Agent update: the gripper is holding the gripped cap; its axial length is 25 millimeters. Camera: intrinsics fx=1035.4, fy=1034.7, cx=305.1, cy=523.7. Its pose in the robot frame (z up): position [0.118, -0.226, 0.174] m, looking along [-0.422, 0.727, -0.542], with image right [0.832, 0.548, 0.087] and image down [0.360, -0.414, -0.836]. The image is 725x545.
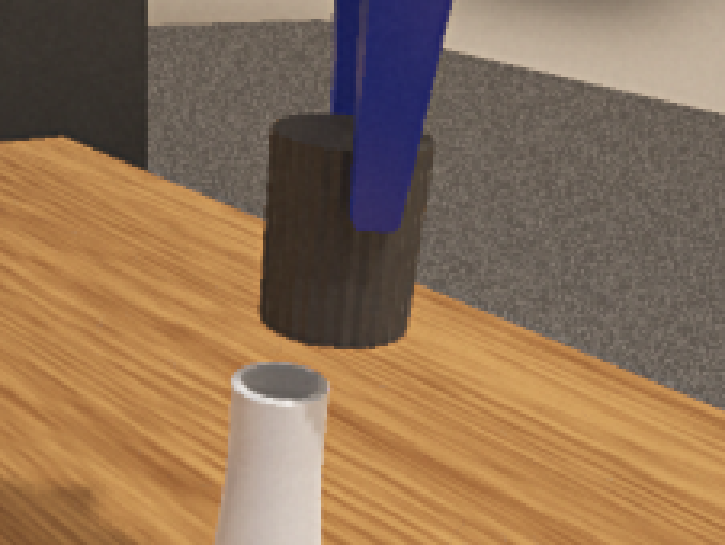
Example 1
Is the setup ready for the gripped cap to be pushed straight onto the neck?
Not yet. Shift the gripped cap 6.5 mm to the left and 0.8 mm toward the viewer. Then push it straight on.
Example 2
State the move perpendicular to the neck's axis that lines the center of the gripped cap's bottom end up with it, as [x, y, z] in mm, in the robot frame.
[-5.2, -4.1, 0.0]
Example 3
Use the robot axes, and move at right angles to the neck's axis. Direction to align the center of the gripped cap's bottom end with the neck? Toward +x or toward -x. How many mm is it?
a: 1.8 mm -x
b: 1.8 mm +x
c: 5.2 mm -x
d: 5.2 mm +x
c
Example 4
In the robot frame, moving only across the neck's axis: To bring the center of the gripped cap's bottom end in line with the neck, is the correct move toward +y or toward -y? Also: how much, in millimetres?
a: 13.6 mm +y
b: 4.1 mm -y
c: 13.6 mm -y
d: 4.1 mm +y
b
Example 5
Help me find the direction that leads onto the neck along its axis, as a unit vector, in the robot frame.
[0.00, 0.00, -1.00]
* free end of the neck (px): (280, 381)
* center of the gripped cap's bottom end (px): (333, 319)
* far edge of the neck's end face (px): (283, 361)
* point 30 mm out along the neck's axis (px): (298, 165)
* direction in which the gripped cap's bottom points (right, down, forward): [-0.09, 0.84, 0.54]
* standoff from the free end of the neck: 9.7 mm
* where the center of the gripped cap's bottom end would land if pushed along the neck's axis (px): (326, 383)
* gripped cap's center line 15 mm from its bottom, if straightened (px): (345, 210)
